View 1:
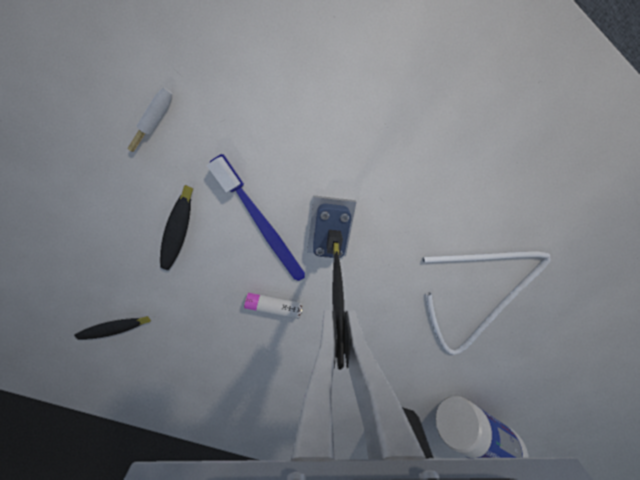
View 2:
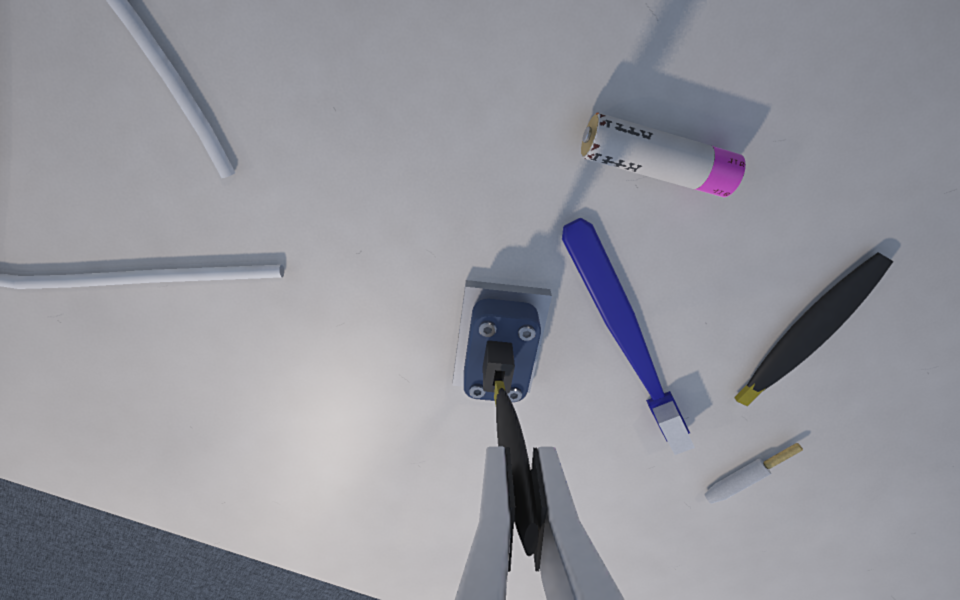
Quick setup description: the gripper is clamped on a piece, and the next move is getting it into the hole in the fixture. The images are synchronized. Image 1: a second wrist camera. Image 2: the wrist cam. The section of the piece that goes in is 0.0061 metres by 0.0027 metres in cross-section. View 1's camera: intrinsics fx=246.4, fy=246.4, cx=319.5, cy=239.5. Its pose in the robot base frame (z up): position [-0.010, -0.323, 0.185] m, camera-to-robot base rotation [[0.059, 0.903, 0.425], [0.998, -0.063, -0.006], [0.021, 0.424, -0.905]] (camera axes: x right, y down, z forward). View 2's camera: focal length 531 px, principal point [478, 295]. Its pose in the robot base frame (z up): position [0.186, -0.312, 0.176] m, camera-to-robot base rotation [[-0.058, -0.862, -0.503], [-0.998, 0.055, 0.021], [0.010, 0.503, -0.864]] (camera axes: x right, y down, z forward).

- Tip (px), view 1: [335, 246]
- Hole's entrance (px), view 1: [334, 245]
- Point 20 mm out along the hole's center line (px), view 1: [337, 260]
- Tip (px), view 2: [498, 389]
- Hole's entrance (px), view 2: [498, 378]
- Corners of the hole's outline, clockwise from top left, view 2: [495, 370], [505, 371], [502, 386], [492, 385]
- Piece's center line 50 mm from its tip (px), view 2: [515, 466]
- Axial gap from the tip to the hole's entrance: 3.8 mm
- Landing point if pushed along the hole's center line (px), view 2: [498, 381]
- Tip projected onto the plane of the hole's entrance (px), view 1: [335, 243]

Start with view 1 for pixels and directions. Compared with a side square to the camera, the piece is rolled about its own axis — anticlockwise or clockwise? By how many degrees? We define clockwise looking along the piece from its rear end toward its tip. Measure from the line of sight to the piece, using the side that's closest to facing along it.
Unclear from this view: somewhere between 28.0 degrees clockwise and 3.0 degrees anticlockwise. I'd look again from closer, or from another side.

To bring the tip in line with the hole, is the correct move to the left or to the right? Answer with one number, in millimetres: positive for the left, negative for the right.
0.5

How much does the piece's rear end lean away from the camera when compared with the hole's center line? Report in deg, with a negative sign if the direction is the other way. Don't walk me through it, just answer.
17.0

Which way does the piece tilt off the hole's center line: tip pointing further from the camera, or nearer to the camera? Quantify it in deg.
Nearer, 17.0 degrees

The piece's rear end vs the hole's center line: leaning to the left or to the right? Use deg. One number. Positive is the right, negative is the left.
-5.2

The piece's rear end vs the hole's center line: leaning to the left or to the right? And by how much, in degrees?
Left, 5.2 degrees
